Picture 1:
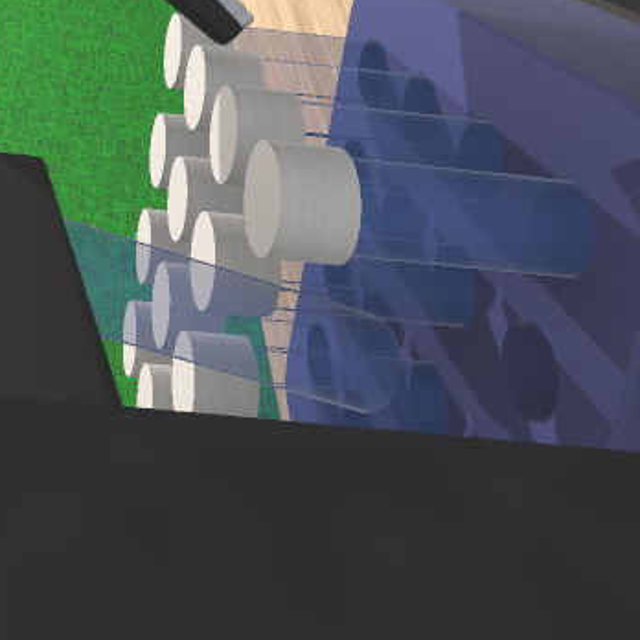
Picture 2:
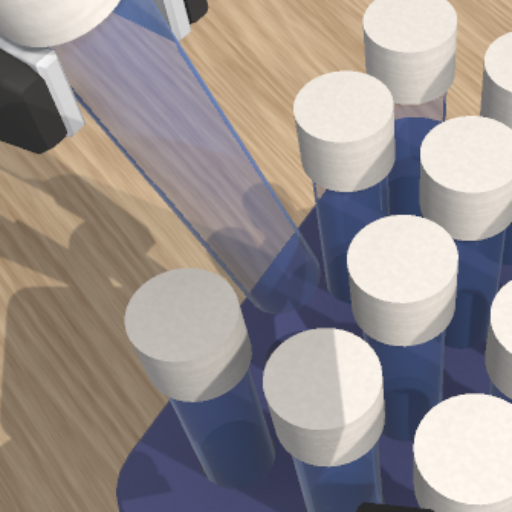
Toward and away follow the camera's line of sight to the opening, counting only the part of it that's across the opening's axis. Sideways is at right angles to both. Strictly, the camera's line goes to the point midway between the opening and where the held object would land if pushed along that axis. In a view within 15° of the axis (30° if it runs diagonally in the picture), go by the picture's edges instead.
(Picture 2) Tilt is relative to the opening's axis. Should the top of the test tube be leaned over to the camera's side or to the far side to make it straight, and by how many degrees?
To the far side, 8 degrees.
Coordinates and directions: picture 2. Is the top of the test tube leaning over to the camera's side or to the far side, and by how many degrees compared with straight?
To the camera's side, 8 degrees.
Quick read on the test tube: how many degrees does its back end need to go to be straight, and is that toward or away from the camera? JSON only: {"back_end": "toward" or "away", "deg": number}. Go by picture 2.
{"back_end": "away", "deg": 8}
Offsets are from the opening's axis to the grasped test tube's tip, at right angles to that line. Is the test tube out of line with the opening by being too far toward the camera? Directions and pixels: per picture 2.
No
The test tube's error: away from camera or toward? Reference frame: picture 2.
Away from the camera.
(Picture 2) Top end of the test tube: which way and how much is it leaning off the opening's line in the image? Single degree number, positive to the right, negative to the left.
-13°
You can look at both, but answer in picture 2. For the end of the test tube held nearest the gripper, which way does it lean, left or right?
left
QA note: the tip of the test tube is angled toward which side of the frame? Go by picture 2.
Right
